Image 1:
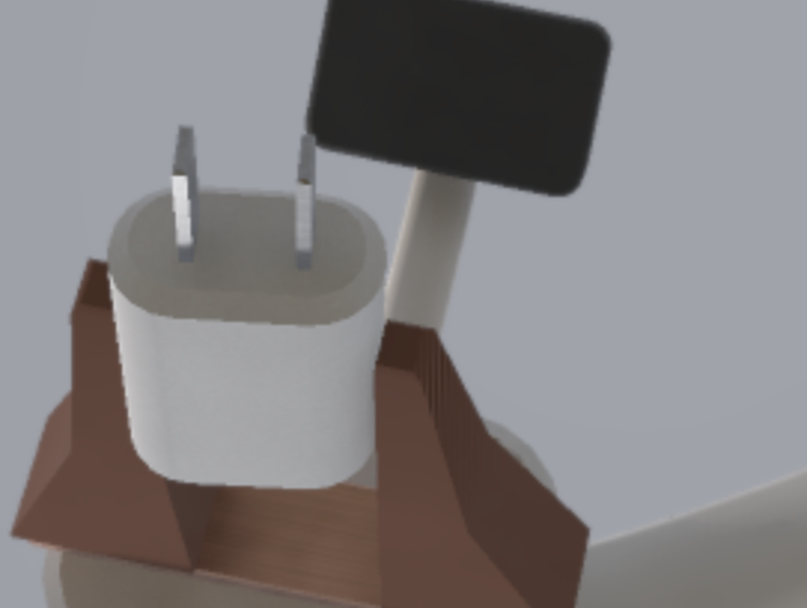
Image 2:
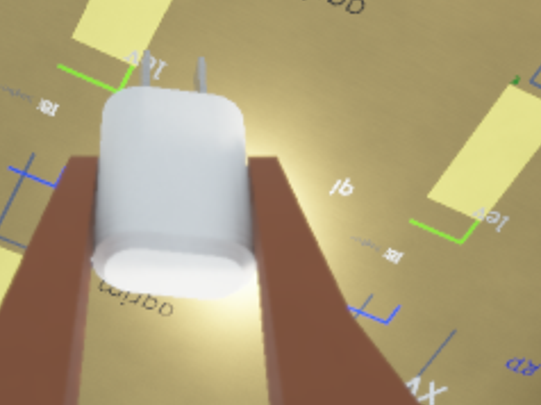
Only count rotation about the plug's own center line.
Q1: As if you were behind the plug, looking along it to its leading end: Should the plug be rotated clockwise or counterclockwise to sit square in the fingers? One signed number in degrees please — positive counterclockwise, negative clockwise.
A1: 10
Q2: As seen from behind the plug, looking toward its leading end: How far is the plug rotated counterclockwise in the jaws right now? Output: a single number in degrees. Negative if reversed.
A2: -10
